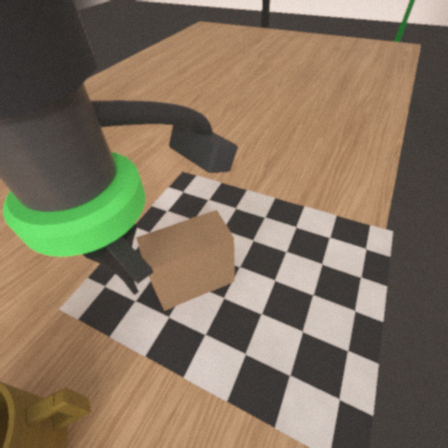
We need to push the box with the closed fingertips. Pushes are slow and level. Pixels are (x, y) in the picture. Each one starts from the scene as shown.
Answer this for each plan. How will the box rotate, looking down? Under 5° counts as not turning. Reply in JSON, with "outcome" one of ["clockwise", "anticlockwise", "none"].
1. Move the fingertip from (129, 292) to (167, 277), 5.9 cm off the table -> {"outcome": "anticlockwise"}
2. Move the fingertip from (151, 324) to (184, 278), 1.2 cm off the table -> {"outcome": "clockwise"}
